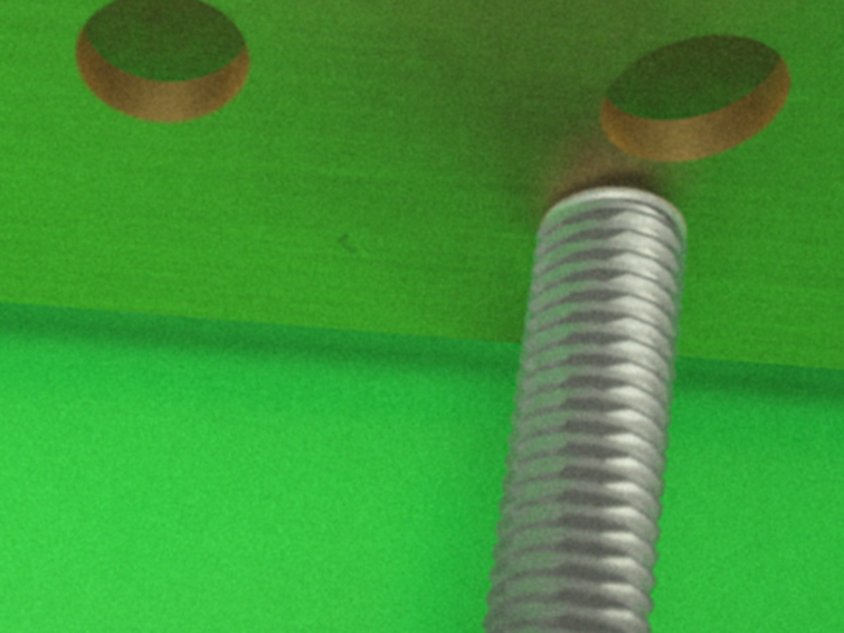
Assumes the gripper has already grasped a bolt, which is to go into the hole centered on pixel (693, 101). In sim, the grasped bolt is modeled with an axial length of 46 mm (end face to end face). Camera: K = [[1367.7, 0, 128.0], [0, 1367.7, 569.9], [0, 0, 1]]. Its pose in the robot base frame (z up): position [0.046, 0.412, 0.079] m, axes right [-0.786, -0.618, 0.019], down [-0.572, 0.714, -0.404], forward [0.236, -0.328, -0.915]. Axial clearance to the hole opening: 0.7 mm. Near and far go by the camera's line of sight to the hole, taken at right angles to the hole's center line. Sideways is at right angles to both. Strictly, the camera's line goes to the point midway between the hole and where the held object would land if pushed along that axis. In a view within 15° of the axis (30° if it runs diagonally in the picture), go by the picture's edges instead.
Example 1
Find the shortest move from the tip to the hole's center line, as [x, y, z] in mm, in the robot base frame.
[-0.7, -0.5, 9.3]
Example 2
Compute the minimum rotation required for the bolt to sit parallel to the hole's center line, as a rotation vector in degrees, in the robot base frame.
[2, 1, 8]
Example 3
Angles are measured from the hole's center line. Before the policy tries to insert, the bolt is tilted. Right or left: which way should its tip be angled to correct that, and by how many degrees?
Left, 8 degrees
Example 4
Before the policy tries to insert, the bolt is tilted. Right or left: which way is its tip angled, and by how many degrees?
Right, 8 degrees
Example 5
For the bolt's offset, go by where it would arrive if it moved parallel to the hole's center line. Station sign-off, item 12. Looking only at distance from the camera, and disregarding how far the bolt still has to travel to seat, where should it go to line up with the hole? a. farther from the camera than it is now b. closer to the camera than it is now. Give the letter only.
b
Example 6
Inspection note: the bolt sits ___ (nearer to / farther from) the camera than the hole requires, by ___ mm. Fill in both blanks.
Farther from, 8.2 mm
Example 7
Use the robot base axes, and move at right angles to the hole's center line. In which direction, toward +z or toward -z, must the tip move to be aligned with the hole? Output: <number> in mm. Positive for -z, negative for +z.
-9.3
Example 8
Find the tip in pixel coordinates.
[612, 230]
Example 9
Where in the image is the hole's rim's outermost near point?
[690, 37]
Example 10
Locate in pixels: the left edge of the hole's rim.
[601, 119]
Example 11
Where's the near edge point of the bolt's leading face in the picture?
[606, 185]
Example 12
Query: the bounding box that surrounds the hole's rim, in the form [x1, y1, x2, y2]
[601, 34, 790, 161]
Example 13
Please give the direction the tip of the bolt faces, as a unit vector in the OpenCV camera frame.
[0.22, -0.90, 0.37]
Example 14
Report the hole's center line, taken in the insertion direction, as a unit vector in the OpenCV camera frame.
[0.08, -0.91, 0.40]
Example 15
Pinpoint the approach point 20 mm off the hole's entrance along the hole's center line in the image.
[732, 459]
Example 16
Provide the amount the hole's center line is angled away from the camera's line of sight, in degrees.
49°
